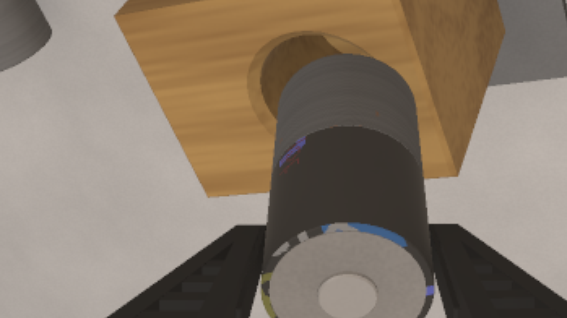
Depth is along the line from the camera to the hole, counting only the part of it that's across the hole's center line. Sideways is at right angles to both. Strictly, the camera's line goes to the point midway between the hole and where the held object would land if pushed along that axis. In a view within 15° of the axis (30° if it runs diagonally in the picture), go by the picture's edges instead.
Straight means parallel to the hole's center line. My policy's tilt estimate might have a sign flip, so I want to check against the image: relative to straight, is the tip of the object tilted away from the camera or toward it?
The tip is tilted away from the camera.

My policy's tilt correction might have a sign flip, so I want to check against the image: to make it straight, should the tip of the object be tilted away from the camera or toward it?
The tip should be tilted toward the camera.

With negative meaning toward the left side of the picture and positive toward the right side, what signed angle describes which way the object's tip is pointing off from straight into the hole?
-13°

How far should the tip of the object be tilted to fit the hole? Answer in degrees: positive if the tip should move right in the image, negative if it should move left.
+13°

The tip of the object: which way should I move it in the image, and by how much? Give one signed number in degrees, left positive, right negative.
-13°

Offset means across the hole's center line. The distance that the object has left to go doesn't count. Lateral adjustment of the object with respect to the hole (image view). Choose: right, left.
Left

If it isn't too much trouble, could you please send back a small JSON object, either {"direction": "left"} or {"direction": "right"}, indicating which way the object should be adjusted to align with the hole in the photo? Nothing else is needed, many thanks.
{"direction": "left"}

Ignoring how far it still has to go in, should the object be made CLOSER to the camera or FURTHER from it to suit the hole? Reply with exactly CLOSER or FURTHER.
FURTHER

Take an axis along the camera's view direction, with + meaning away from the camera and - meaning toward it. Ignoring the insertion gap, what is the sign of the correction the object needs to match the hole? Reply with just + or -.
+
